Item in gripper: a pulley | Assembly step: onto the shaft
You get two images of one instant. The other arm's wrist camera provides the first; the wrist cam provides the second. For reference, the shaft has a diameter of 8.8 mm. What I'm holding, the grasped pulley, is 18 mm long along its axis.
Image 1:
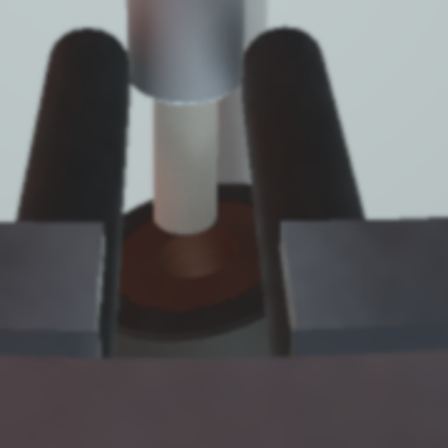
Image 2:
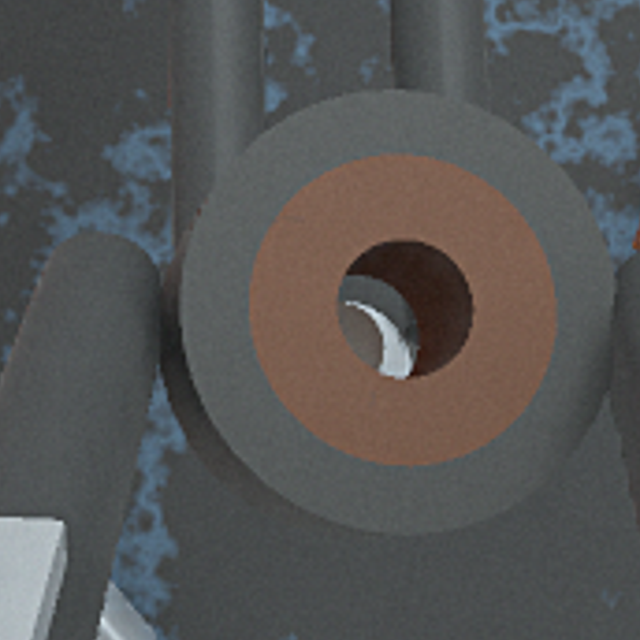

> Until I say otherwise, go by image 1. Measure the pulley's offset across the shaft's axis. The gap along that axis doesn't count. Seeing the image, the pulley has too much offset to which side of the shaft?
The right
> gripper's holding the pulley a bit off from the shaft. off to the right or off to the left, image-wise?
to the right
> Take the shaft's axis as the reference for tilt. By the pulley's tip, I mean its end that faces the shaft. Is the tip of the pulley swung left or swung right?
It's swung left.
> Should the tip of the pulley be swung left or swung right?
It should be swung right.
